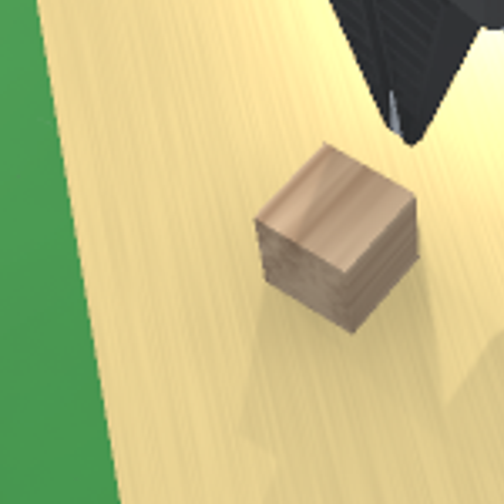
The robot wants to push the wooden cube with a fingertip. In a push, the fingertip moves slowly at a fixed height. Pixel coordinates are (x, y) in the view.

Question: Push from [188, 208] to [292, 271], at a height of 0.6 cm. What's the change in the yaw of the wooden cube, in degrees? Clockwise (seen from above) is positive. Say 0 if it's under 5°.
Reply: -39
